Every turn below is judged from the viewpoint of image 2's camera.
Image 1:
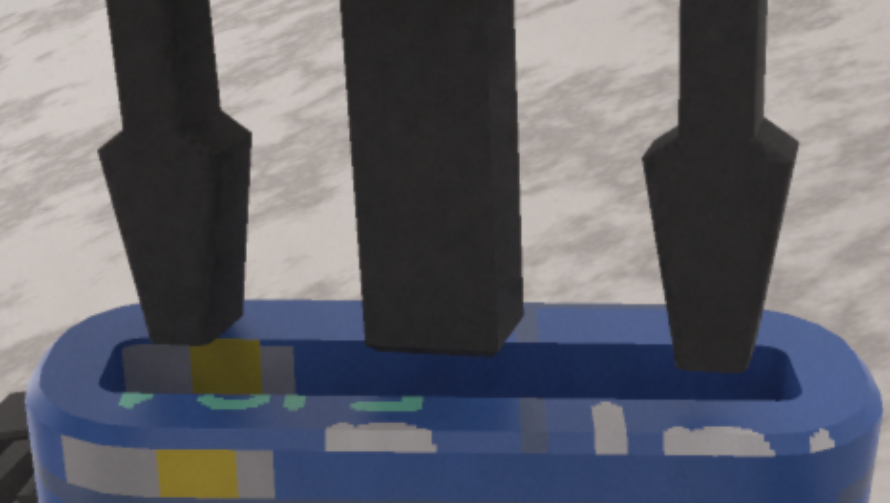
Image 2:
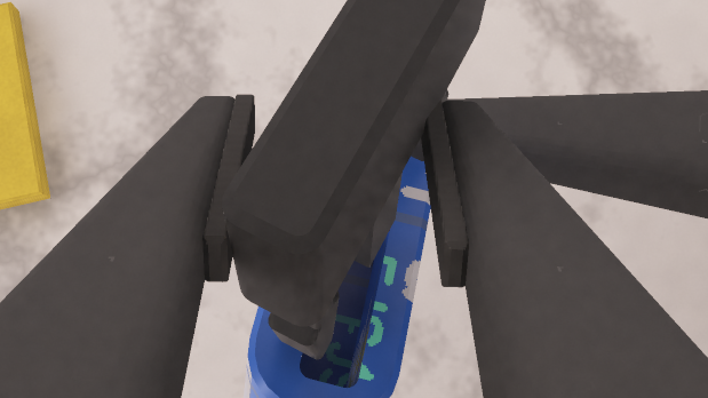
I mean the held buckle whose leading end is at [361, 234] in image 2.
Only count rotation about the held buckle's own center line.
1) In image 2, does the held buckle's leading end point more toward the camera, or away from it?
away

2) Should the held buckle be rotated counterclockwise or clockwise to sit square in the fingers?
counterclockwise
